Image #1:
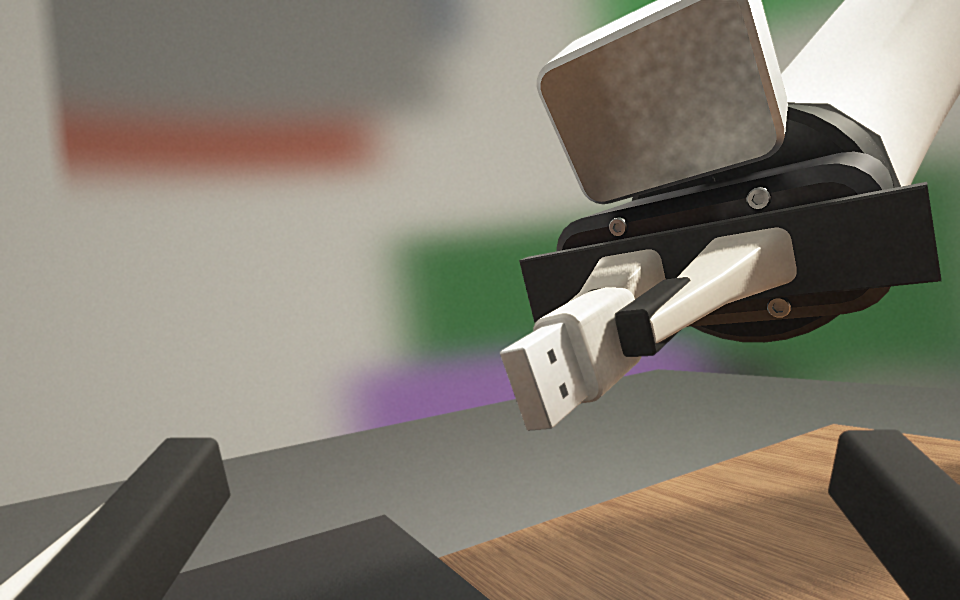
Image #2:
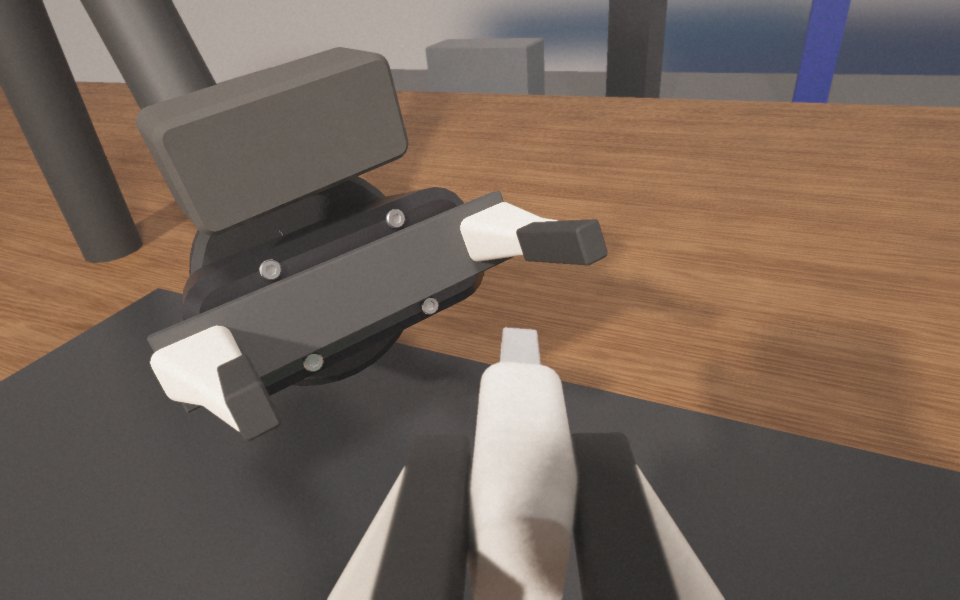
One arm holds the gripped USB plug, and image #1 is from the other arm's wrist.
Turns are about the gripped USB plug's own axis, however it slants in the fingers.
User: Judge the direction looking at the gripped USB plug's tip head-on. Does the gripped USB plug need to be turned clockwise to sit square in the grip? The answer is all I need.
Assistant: Yes

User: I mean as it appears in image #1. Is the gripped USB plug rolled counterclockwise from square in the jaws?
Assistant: Yes

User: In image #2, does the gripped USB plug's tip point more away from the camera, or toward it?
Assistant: Away

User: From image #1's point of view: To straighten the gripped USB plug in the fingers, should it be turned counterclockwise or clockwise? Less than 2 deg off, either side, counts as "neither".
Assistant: Clockwise

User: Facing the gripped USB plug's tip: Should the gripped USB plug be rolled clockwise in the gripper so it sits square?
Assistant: Yes
